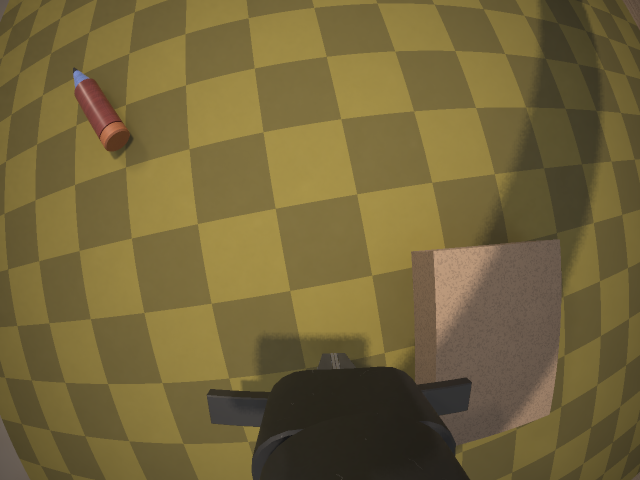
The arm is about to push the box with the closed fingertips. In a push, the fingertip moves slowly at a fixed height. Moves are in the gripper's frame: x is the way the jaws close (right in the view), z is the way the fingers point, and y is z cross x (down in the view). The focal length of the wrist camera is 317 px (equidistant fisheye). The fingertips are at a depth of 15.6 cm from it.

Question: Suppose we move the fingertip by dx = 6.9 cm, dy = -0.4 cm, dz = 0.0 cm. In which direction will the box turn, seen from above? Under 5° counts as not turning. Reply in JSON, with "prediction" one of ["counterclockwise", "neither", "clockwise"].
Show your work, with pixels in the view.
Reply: The push goes from [333, 356] to [456, 339].
In the view, it goes mostly right.
The center of mass is at [489, 340]. Projected to the push's height, it's at [479, 335].
The push's line passes through the center of mass.
Pushing right, through the center of mass, slides it with almost no turn.
Answer: {"prediction": "neither"}

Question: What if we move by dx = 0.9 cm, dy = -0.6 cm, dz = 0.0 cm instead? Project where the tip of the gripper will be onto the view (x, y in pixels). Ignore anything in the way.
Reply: [350, 346]
